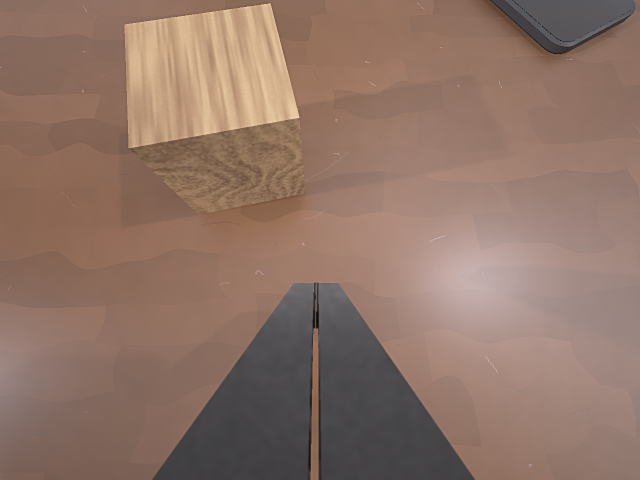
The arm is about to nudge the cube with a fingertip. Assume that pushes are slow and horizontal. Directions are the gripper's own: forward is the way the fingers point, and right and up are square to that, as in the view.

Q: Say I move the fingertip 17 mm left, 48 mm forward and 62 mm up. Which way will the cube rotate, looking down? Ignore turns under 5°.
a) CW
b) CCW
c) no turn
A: b

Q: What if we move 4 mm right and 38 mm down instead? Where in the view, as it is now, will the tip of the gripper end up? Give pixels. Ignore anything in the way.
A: (324, 374)

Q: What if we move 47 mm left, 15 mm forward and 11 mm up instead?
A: (191, 242)
